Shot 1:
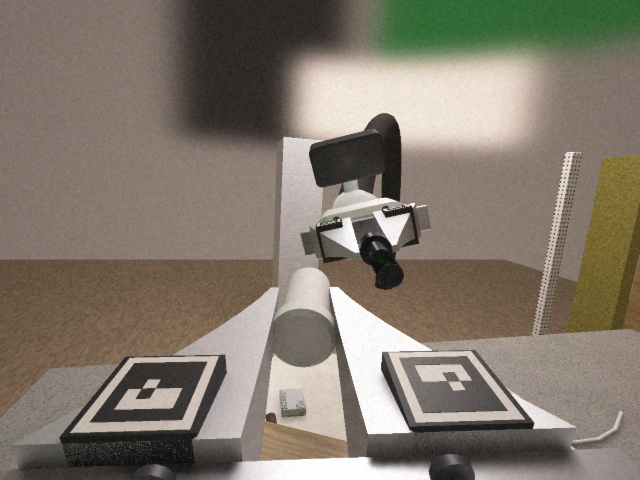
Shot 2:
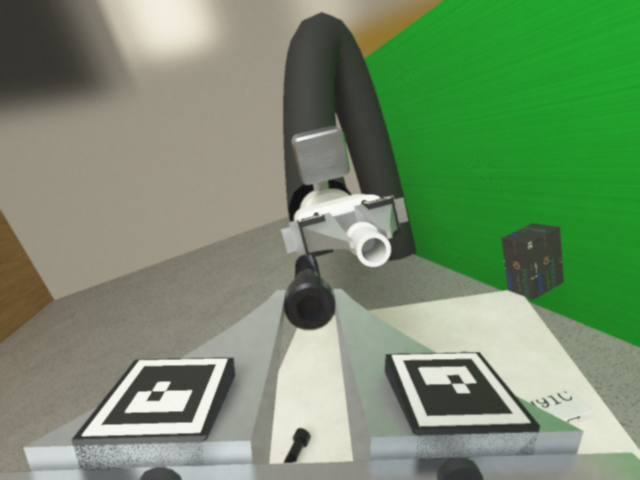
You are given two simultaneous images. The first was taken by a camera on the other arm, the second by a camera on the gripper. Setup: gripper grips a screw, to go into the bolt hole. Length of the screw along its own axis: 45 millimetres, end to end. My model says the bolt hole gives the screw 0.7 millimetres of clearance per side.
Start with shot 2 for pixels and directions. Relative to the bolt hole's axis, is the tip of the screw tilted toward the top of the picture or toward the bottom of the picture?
Up
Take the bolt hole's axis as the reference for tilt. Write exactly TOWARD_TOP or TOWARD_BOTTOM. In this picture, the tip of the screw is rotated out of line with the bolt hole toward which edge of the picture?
TOWARD_TOP
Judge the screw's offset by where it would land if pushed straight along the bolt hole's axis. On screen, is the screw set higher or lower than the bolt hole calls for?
lower
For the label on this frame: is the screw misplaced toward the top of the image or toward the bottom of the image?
Bottom
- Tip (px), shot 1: (391, 276)
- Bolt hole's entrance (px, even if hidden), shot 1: (309, 287)
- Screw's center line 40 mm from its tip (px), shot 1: (374, 248)
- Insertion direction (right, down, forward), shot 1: [-0.03, 0.29, -0.96]
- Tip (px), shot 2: (306, 264)
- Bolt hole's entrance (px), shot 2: (373, 250)
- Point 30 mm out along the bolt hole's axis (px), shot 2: (390, 266)
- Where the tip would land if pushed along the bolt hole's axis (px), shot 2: (306, 261)
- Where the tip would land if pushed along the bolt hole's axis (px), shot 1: (394, 282)
